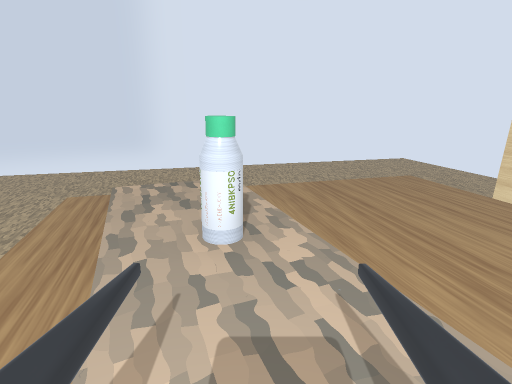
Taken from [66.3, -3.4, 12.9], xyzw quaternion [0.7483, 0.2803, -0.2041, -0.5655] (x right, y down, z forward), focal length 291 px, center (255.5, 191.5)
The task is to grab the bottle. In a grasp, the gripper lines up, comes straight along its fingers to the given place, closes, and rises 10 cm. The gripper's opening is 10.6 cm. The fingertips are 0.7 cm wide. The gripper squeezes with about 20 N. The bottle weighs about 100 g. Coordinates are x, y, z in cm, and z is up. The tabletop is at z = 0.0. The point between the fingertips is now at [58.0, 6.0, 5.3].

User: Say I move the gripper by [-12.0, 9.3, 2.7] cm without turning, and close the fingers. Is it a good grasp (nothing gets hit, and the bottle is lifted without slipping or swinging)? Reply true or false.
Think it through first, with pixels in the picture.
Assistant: Open fingertips: [165, 159] and [276, 160]
Their height above the table: 8.0 cm
Way in: clear.
The fingers overlap it by 1.6 cm from their tips.
Width at the pads: 4.0 cm
Once gripped, the pads press on it about 15° from head-on.
Weight: about 100 g
Center of mass: [221, 186]
The pads can hold that.
Answer: true

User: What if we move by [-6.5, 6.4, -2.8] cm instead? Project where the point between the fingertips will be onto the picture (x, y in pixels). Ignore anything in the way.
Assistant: [243, 239]

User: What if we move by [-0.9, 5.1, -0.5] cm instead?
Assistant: [293, 238]

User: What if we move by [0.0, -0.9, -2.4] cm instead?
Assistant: [237, 320]

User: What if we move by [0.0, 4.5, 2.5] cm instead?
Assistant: [301, 199]
